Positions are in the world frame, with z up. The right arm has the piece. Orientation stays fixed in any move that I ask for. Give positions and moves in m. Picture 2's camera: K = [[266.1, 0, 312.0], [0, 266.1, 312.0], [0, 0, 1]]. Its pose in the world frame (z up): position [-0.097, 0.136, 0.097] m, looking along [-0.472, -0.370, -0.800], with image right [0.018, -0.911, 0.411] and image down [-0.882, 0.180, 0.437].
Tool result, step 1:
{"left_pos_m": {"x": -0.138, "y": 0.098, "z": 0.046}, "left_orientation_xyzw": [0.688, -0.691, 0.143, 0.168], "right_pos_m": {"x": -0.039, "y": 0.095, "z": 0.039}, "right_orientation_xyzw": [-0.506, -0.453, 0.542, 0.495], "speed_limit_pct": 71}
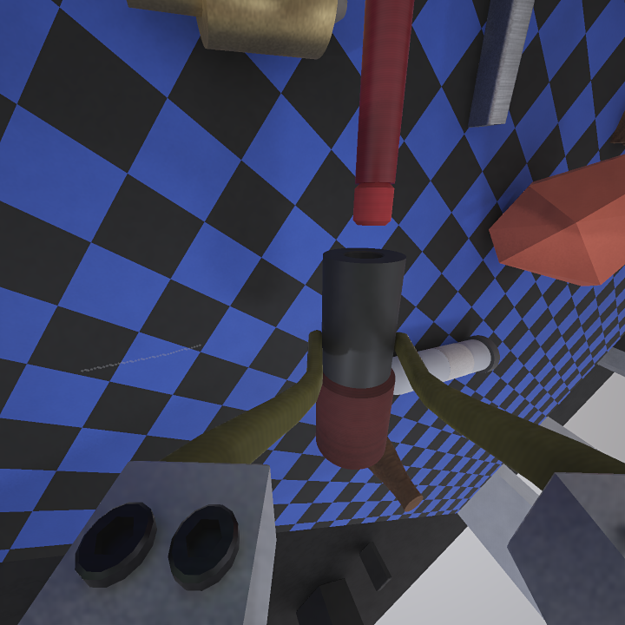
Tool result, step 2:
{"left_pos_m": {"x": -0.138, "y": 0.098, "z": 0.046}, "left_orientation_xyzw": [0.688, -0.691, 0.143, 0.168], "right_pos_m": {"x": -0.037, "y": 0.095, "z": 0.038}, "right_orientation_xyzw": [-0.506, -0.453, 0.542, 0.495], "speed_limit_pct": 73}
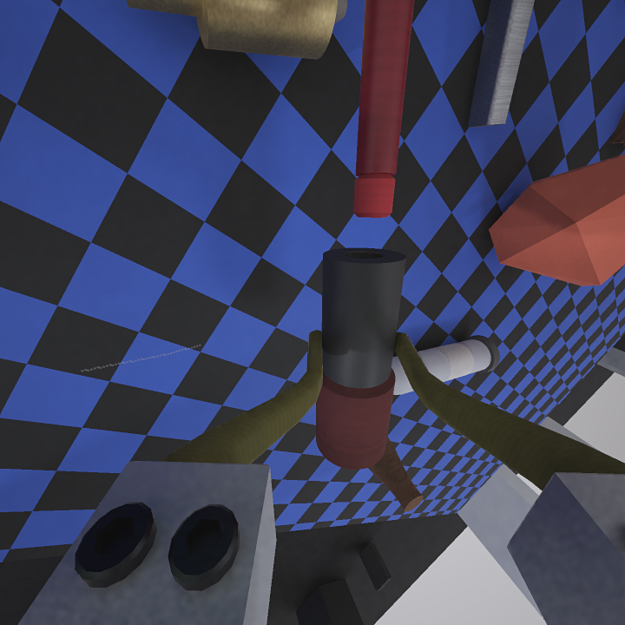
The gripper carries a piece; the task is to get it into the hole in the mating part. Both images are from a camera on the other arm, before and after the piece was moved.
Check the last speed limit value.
73%
